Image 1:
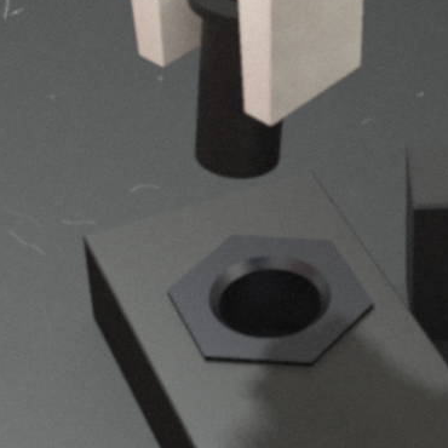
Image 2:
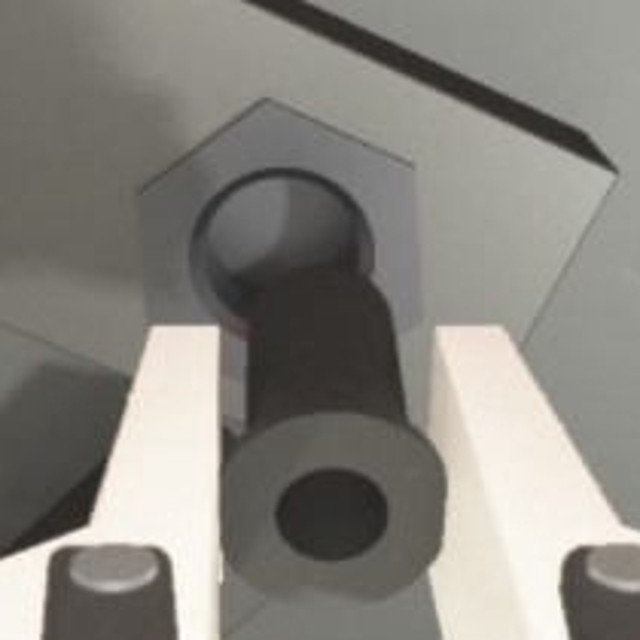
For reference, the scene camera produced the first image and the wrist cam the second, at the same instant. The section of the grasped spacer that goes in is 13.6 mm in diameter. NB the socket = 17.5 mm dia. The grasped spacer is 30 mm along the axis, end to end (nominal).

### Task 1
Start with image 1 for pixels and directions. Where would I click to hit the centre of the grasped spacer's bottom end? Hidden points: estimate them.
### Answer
(237, 155)

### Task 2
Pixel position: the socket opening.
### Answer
(270, 296)

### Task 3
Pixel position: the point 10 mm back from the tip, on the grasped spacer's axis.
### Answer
(240, 101)

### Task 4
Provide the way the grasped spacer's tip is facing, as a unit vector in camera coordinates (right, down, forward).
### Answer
[-0.08, 0.83, 0.55]

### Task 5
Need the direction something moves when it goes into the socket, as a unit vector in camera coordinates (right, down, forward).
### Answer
[0.02, 0.78, 0.63]

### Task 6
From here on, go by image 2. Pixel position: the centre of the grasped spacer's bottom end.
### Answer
(320, 331)

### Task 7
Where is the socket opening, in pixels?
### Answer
(281, 259)

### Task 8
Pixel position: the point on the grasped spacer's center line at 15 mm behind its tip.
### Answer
(325, 415)

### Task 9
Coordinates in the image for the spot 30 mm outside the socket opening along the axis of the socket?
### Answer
(289, 357)

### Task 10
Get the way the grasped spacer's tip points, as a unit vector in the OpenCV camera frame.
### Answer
[0.01, -0.55, 0.84]

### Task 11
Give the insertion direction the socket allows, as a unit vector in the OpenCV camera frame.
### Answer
[0.00, -0.43, 0.90]

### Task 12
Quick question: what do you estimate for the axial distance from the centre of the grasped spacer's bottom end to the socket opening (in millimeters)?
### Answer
30.5

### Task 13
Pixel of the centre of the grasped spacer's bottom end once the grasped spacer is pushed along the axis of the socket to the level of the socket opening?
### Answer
(307, 234)

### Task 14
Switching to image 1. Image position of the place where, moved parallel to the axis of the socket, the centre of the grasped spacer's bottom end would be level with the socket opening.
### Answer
(246, 297)

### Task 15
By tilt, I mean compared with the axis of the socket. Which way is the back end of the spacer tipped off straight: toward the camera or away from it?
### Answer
The back end is tipped away from the camera.

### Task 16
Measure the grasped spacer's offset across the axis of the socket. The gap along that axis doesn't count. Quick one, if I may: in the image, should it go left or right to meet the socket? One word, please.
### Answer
right

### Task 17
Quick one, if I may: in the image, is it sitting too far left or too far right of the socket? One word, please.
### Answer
left

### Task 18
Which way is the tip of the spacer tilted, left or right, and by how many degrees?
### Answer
Left, 6.1 degrees

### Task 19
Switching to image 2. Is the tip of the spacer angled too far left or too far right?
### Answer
Too far right

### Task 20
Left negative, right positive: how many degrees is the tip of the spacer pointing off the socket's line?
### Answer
1.7°
